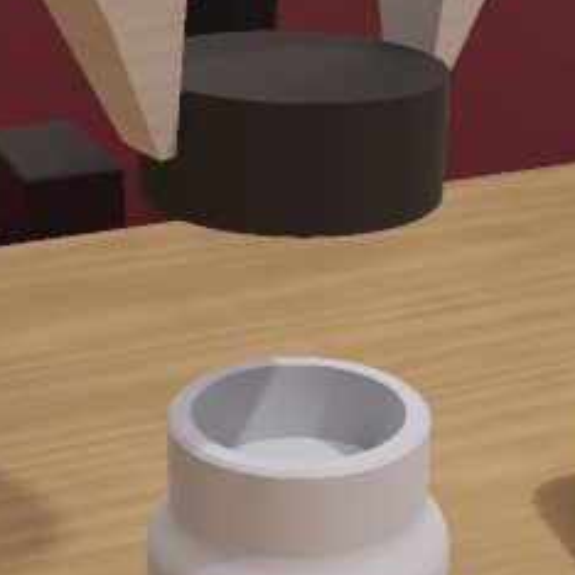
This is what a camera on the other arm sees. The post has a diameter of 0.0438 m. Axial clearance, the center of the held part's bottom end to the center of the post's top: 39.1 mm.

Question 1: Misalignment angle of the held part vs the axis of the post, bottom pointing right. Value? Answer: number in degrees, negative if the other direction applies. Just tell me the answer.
-1
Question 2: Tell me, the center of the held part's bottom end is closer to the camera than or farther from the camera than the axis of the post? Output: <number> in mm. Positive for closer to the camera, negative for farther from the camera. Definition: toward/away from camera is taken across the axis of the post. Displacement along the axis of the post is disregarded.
1
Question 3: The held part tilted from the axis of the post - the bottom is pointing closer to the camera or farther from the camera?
closer
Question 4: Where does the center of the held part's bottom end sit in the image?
(289, 189)
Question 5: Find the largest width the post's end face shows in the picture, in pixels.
253 px
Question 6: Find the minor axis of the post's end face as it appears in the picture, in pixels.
113 px
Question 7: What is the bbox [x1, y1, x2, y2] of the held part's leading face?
[135, 147, 442, 238]
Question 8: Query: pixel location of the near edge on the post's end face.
(298, 470)
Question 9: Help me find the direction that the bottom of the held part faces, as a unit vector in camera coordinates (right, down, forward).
[-0.04, 0.93, 0.36]
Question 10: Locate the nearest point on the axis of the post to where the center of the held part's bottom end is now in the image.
(300, 186)
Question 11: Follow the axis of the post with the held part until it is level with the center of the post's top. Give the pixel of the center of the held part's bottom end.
(287, 413)
